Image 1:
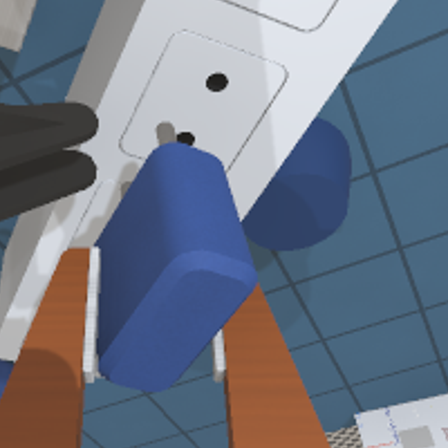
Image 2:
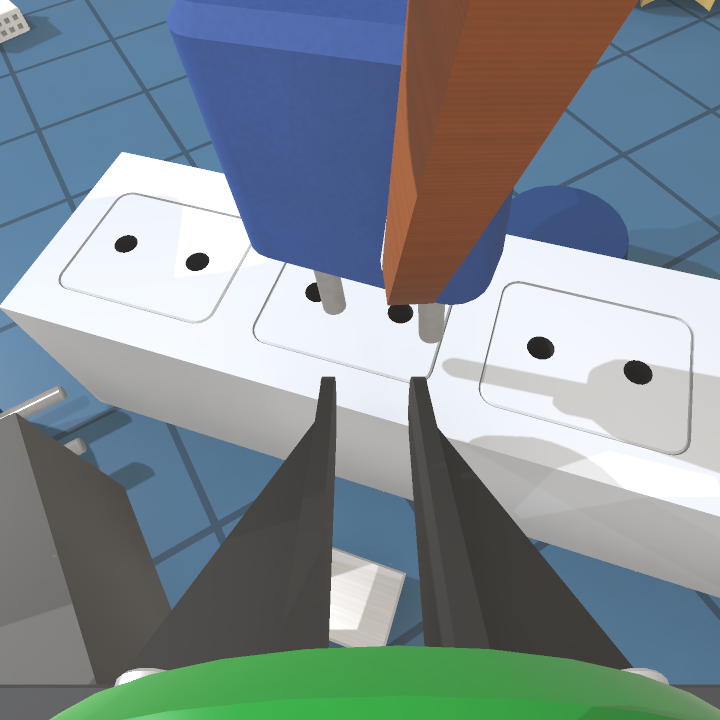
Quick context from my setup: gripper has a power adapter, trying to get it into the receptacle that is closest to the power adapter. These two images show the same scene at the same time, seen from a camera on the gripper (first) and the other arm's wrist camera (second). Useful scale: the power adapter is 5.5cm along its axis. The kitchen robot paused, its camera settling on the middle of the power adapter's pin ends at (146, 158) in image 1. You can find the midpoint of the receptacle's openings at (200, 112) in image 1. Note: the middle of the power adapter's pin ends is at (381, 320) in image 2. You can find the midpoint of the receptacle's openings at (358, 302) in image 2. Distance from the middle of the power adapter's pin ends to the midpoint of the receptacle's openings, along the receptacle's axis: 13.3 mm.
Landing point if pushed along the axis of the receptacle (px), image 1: (144, 125)
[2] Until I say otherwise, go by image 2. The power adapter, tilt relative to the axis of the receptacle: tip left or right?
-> Right
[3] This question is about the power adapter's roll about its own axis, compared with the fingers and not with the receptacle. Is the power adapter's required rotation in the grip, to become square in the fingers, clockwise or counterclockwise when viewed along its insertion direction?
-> Counterclockwise
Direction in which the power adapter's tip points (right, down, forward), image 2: [0.10, 0.54, 0.84]
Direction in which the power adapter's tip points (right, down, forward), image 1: [-0.11, -0.64, 0.76]
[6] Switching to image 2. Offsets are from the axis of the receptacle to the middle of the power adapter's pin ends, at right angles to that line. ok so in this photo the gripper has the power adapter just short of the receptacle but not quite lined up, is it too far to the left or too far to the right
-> too far to the right
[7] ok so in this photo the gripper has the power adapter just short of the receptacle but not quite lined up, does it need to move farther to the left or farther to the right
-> farther to the left
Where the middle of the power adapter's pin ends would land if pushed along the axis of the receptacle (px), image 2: (381, 357)
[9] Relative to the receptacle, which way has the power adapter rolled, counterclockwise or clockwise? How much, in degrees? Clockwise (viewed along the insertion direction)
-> 5 deg clockwise
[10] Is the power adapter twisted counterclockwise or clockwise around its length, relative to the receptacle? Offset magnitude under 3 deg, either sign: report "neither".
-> Clockwise
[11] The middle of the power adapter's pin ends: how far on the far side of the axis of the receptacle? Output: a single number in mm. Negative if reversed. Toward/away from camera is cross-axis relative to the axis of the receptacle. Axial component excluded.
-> -14.0
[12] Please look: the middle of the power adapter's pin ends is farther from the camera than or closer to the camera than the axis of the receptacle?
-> Closer
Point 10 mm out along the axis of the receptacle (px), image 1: (204, 136)
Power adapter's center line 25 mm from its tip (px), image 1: (157, 226)
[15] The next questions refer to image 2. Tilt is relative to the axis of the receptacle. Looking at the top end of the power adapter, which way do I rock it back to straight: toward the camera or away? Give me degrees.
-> Toward the camera, 3°
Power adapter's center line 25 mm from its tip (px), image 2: (369, 216)
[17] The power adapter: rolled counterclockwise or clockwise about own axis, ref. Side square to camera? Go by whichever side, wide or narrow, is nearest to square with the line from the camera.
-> Clockwise
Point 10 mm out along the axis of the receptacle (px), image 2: (356, 272)
